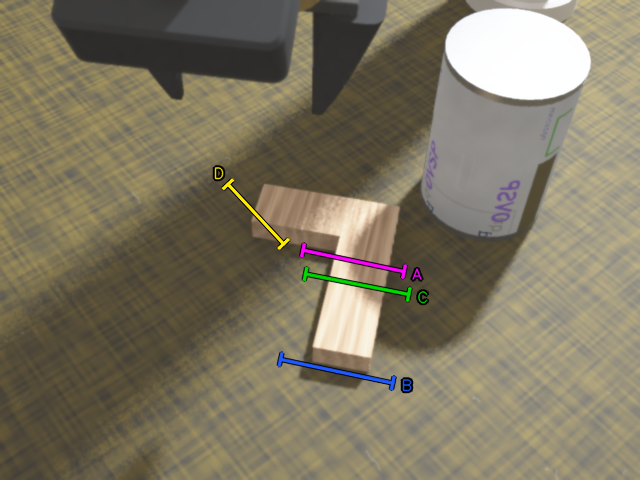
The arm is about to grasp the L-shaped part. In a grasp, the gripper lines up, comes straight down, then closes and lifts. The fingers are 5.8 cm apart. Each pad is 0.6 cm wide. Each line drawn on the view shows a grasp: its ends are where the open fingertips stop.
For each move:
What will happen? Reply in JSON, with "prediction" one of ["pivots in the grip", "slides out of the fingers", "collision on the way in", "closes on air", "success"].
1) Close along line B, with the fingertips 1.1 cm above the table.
{"prediction": "closes on air"}
